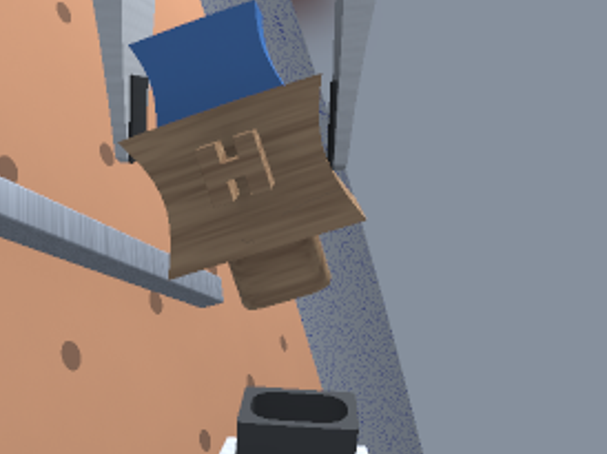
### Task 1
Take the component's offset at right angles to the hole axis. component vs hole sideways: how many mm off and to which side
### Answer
3.8 mm, left
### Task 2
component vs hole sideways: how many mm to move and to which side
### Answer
3.8 mm, right
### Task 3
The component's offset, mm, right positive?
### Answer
-3.8 mm
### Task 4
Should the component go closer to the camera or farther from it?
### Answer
Closer
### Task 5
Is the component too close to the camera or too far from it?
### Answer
Too far
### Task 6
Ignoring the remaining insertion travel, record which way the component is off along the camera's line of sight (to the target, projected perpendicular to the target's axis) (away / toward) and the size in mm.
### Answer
Away, 11.3 mm
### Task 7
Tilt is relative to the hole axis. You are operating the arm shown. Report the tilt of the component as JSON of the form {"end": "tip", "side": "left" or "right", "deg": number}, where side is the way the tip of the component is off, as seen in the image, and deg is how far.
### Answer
{"end": "tip", "side": "right", "deg": 20.2}
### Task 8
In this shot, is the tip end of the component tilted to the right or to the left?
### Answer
It's tilted to the right.
